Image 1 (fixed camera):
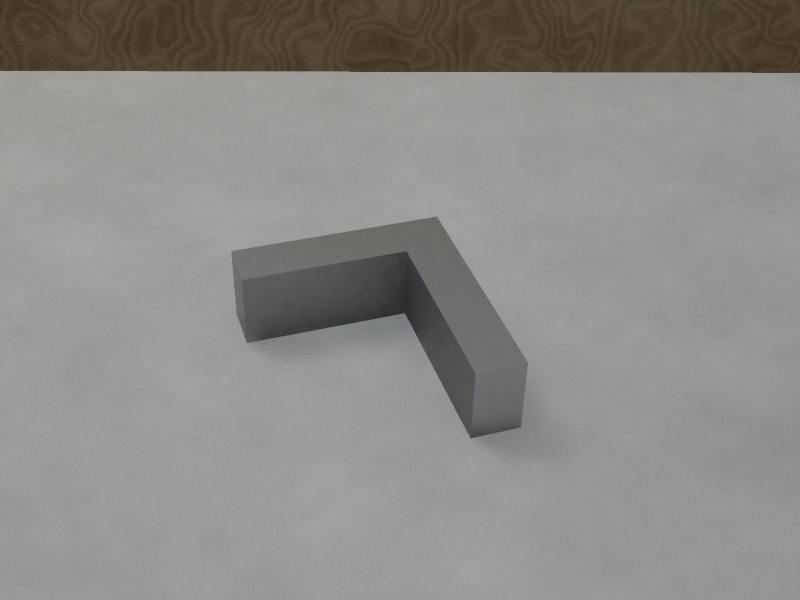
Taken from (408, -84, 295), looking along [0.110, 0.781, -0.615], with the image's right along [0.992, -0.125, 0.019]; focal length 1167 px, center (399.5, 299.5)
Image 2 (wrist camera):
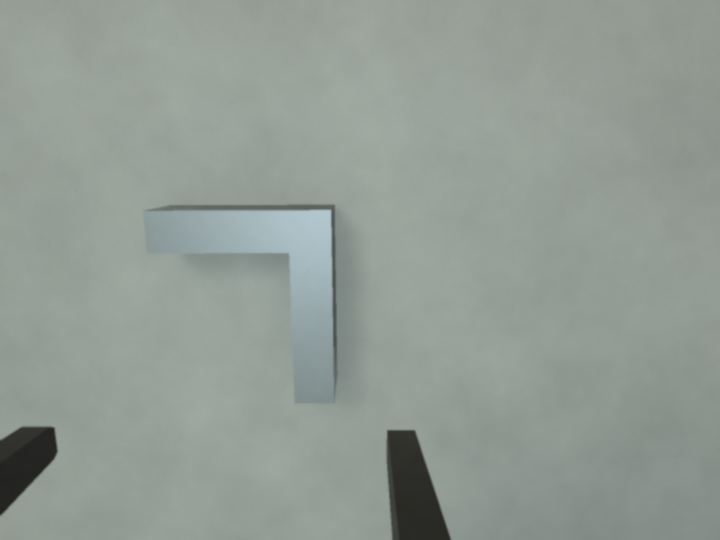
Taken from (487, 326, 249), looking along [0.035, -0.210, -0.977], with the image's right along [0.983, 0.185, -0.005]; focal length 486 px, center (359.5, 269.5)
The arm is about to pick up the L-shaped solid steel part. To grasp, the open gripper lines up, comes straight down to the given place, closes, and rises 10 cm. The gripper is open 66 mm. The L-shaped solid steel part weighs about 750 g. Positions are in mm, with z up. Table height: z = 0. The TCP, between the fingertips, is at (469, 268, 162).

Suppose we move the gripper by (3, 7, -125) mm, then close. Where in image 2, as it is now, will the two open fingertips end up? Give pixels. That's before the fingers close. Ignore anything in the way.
(234, 272) and (381, 273)

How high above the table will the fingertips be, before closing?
36 mm

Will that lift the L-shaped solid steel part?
No

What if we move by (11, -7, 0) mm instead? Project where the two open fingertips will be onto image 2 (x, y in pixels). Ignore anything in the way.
(109, 480) and (433, 483)

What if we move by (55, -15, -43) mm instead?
(329, 436) and (552, 438)

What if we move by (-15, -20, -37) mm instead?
(79, 419) and (313, 421)

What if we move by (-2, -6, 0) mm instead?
(47, 462) and (373, 465)
